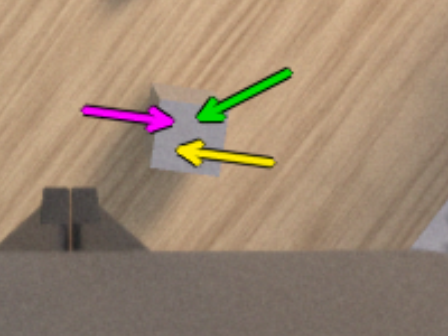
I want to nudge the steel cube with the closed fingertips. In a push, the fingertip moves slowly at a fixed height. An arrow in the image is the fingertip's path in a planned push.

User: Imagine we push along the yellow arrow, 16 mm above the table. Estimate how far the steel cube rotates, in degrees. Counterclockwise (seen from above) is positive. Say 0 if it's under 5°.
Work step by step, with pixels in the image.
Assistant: The push goes from (271, 162) to (181, 150).
In the image, it goes mostly left.
The center of mass is at (183, 127).
The push's line passes below the center of mass.
Pushing left, below the center of mass, turns it clockwise.
Answer: -47
